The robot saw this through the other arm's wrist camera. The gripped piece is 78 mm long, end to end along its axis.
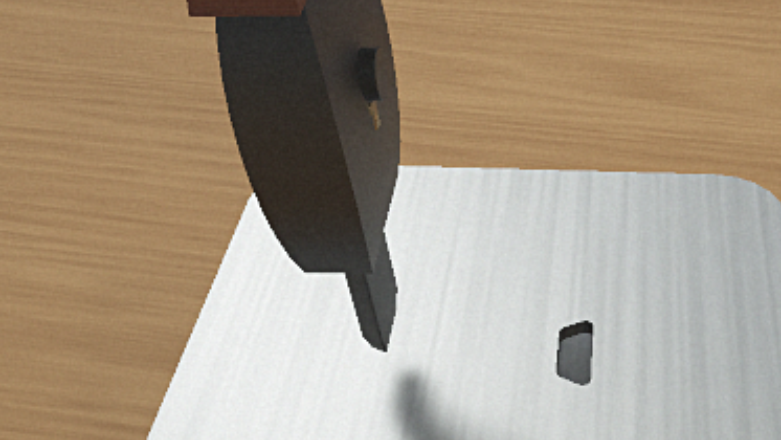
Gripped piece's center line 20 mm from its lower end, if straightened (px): (355, 187)
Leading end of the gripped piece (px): (383, 330)
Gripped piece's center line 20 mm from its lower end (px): (346, 190)
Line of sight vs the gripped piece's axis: 49°
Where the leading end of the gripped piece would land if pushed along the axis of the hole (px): (389, 360)
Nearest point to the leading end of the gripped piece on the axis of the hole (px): (574, 322)

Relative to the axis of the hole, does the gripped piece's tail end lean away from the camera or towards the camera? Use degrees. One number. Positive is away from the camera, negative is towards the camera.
-1

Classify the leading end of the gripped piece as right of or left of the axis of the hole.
Left

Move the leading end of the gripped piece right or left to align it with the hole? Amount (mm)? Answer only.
23.6 mm right
